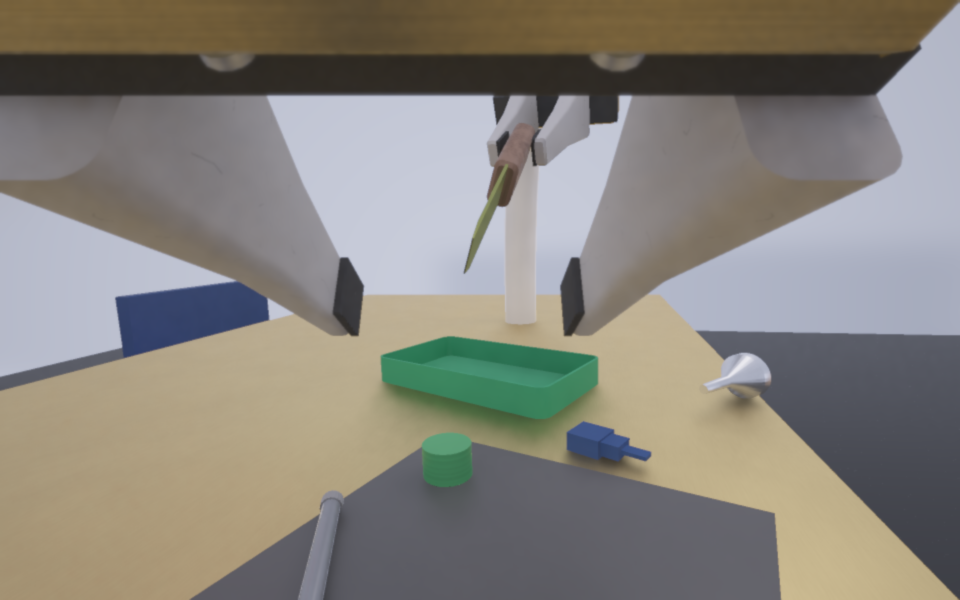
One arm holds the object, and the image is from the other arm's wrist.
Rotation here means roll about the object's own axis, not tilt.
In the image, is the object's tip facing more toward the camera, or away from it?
Toward
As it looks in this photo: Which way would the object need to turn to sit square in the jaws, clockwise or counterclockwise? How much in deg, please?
Counterclockwise, 23 degrees
